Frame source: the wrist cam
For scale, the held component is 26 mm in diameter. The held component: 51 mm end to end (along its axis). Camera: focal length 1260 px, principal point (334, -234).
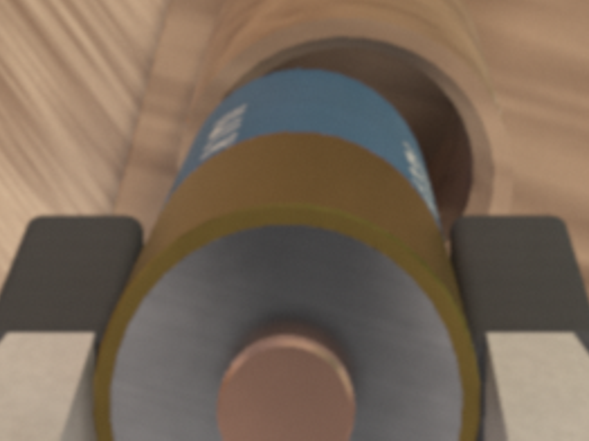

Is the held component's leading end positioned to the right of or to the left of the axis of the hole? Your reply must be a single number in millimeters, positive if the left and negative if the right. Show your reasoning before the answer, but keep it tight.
Leading end at (304, 192), hole at (345, 178)
Gap along the axis ≈ 2.6 mm
Pushed straight in, it lands at (305, 180)
Its miss has a component of 40.4 px to the left
Scale that way ≈ 9.24 px/mm
Offset = 40.4 / 9.24 = 4.4 mm
Answer: 4.4

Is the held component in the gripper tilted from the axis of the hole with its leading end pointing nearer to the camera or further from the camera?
Further

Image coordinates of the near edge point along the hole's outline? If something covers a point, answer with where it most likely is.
(348, 54)

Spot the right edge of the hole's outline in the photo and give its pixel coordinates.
(475, 181)

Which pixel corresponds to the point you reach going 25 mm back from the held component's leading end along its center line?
(297, 273)

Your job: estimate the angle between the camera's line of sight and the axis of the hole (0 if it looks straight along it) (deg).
27 deg
